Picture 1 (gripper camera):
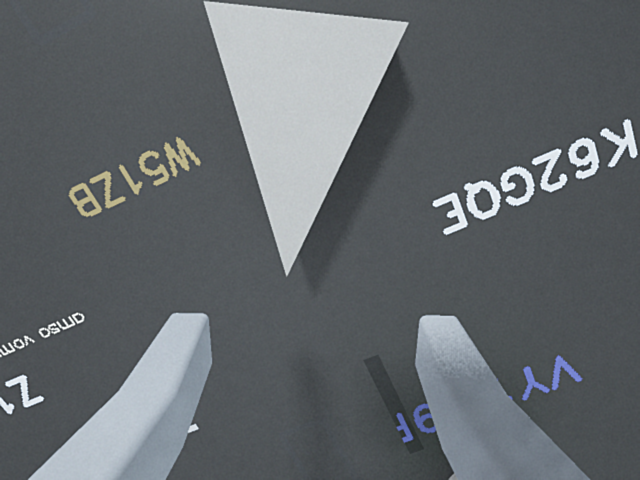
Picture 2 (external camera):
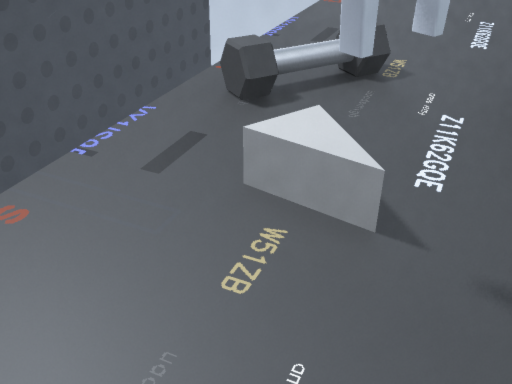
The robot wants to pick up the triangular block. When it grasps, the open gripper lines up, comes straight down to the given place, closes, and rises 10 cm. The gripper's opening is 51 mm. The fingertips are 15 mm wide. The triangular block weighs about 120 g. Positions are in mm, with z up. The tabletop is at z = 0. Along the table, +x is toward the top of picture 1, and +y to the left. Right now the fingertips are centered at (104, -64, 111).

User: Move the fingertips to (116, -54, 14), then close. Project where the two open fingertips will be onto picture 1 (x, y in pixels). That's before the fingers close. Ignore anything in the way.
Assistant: (232, 190) and (353, 192)

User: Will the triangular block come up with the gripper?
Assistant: Yes.
